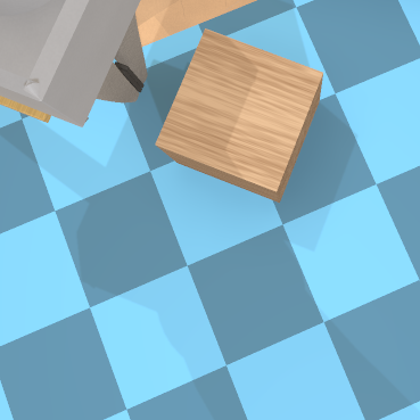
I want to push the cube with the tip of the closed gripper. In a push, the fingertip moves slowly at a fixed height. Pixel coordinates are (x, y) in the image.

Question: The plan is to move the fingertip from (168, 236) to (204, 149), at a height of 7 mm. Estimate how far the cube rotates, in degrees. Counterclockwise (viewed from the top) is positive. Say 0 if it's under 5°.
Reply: -26

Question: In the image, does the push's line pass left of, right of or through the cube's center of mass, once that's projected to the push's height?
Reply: Left of it

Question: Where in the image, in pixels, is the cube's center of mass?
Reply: (244, 121)

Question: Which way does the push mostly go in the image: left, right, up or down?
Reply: up
